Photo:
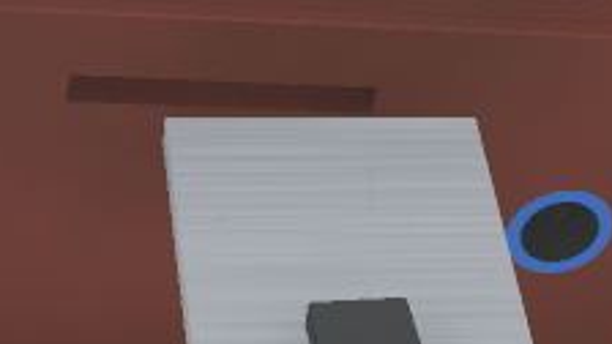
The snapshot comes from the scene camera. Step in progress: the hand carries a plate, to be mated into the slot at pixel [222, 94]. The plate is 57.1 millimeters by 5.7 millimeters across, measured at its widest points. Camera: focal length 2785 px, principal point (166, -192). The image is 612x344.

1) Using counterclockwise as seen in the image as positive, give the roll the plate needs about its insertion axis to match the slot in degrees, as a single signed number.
-5
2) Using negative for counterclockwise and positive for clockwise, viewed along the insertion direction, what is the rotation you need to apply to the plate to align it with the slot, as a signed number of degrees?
+5°
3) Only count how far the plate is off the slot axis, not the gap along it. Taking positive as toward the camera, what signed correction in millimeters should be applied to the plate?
+8 mm
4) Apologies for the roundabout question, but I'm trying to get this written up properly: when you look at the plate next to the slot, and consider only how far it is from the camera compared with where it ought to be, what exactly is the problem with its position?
It's too far from the camera
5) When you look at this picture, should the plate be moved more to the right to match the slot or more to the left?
left
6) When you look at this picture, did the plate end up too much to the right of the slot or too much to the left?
right
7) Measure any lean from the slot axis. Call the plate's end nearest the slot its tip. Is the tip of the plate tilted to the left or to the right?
The tip is tilted to the right.
